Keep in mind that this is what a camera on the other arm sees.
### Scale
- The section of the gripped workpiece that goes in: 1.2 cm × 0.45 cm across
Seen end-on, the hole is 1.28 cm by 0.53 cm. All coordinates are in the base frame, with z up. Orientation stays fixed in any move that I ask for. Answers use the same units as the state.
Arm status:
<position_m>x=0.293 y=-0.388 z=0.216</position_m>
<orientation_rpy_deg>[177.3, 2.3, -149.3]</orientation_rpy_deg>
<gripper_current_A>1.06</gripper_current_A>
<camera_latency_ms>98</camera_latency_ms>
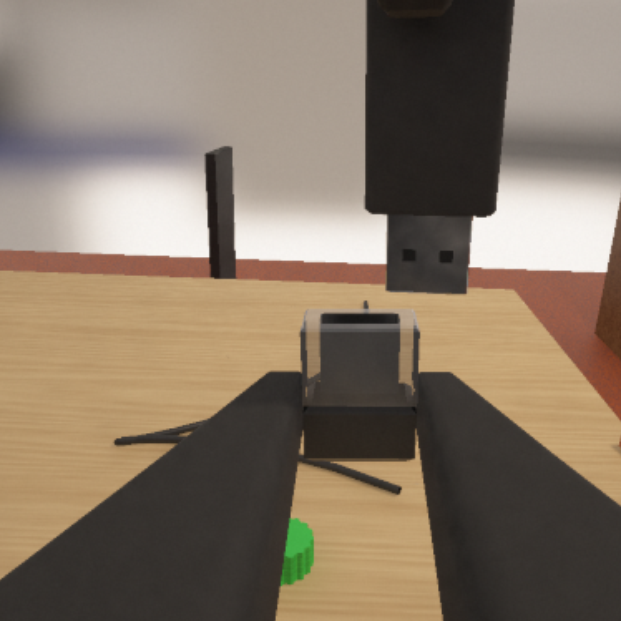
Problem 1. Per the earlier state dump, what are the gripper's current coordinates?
x=0.293 y=-0.388 z=0.216
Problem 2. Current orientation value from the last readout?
[177.3, 2.3, -149.3]
